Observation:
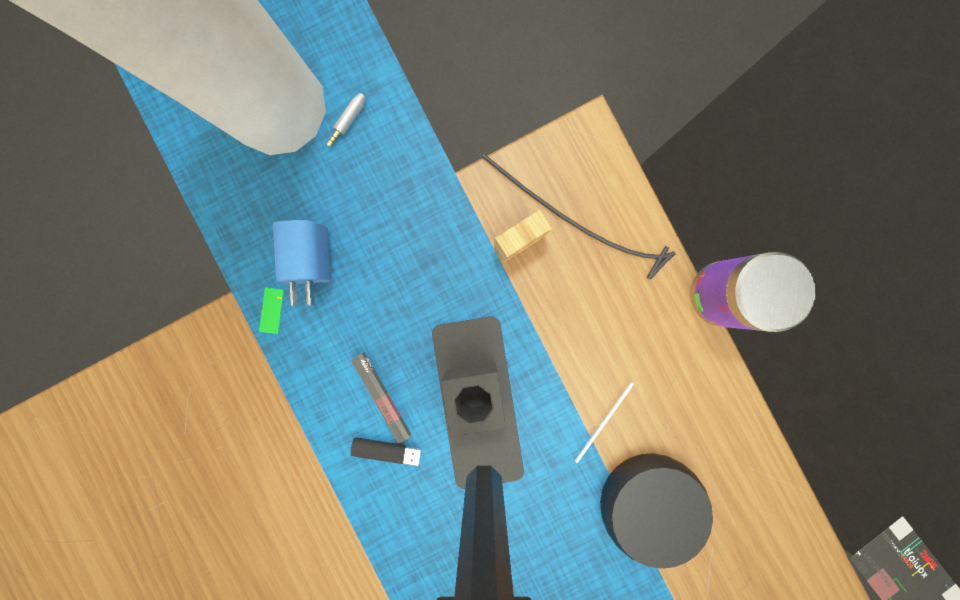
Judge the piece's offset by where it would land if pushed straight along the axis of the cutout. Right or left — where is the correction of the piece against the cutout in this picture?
Left
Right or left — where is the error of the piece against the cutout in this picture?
Right
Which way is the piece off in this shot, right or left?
It's off to the right.
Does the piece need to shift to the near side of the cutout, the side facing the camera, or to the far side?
near
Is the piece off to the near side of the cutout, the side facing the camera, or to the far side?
far
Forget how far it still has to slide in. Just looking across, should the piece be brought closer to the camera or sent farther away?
closer
